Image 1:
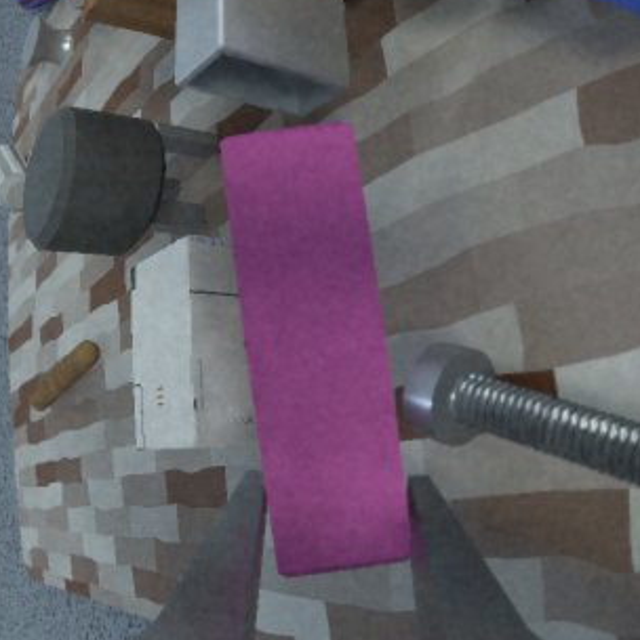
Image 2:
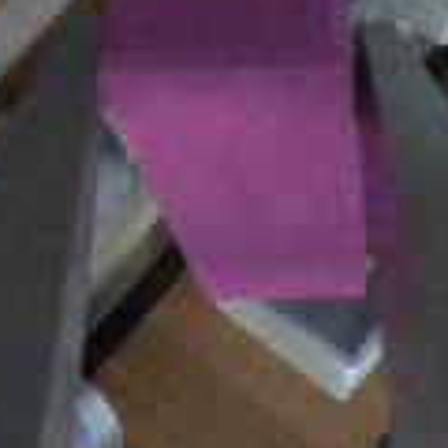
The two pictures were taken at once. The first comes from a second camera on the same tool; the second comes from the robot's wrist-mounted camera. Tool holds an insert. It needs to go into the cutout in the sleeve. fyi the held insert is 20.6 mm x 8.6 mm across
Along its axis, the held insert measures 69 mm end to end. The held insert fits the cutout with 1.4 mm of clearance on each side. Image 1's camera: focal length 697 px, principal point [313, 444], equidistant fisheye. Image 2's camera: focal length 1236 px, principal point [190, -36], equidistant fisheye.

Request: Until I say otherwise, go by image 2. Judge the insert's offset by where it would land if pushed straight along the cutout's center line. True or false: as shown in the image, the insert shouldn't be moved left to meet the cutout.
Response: True

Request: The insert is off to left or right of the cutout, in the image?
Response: Left

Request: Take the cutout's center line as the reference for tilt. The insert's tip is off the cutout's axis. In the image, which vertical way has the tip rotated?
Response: Down

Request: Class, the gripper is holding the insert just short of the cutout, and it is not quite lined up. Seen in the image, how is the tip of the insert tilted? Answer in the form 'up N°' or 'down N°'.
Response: down 3°

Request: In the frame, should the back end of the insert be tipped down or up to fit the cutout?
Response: down

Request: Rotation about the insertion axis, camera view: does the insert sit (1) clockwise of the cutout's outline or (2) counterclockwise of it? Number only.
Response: 2

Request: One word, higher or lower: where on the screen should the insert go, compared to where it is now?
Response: higher

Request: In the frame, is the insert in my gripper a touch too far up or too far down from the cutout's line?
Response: down

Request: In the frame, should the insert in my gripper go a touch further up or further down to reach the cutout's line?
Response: up

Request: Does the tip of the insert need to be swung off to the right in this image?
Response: No.
